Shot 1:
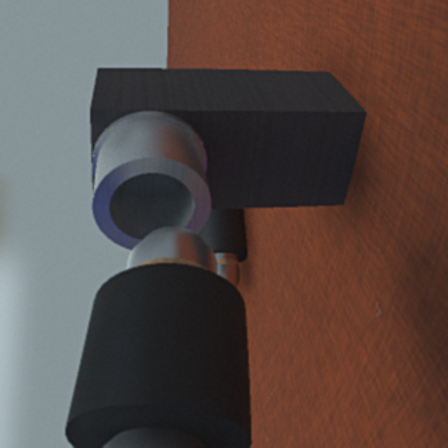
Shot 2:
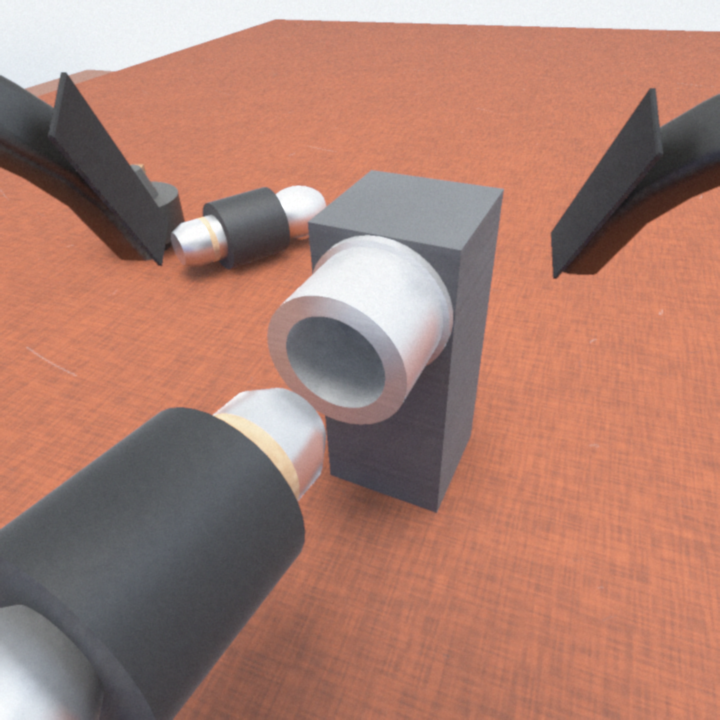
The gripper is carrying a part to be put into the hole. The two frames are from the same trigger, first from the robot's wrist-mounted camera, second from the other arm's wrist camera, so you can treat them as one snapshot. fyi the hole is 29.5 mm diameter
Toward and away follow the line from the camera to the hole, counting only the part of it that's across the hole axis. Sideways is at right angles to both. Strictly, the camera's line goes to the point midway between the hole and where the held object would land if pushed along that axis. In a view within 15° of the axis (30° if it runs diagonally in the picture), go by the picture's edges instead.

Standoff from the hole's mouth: 18 mm
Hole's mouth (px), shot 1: (151, 208)
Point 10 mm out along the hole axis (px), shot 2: (315, 386)
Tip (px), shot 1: (173, 250)
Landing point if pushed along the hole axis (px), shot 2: (325, 380)
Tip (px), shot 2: (291, 423)
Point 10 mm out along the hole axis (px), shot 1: (152, 226)

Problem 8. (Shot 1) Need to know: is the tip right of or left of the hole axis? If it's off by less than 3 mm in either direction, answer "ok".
Right

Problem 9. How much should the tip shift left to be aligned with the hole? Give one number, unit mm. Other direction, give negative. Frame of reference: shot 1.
6

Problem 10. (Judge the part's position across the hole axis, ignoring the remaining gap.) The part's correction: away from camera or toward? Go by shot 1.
Toward the camera.

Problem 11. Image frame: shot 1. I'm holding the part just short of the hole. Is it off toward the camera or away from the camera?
It's off away from the camera.
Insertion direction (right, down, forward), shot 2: [0.43, -0.57, 0.70]
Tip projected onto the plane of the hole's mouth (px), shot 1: (170, 215)

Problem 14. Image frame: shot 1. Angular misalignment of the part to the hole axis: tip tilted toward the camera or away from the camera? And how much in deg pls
Toward, 3 degrees

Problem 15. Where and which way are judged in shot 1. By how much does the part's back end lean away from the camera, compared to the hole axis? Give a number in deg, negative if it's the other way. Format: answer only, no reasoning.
3
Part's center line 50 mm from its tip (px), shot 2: (138, 572)
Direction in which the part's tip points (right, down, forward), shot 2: [0.48, -0.47, 0.74]
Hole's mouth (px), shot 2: (334, 364)
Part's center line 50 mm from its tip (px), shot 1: (163, 385)
